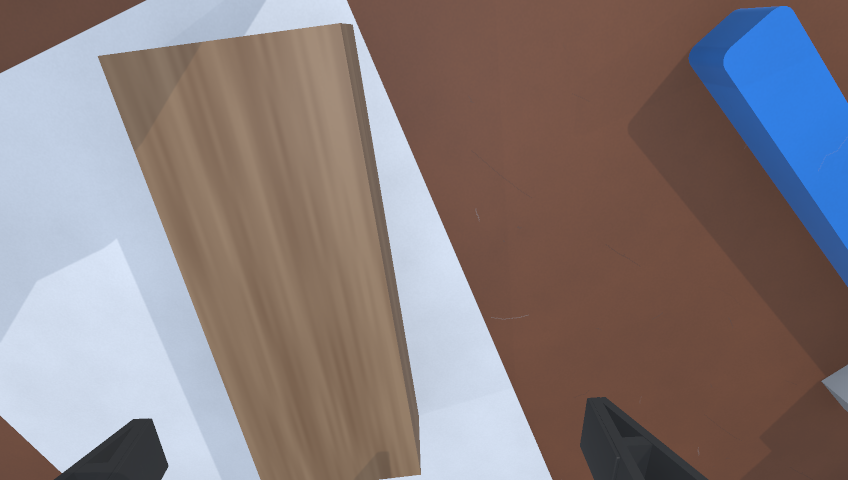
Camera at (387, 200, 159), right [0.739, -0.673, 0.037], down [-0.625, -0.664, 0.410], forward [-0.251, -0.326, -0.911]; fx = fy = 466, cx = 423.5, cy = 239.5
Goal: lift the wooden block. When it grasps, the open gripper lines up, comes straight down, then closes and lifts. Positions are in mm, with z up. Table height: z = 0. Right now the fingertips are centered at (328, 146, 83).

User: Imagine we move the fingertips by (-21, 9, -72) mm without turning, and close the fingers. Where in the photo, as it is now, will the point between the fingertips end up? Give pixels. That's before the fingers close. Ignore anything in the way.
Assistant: (327, 294)

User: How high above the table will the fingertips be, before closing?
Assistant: 11 mm

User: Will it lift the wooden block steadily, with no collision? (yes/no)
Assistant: yes
